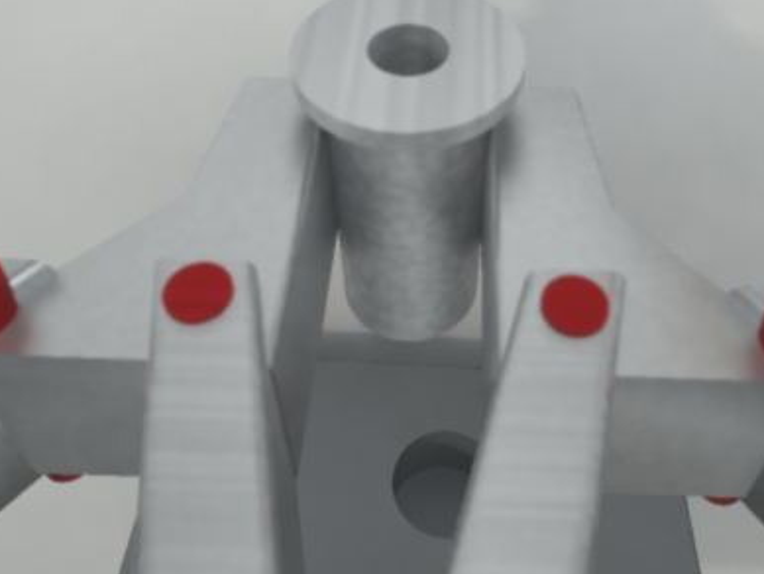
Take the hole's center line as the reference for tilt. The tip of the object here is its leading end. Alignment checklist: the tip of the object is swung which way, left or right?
right
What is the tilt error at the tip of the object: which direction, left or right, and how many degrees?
Right, 2°
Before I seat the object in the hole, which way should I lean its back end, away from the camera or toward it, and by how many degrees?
Away from the camera, by 3 degrees.
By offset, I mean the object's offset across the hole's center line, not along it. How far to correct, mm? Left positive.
-6.6 mm
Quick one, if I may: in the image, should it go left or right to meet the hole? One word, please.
right
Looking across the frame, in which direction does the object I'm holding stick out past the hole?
To the left.
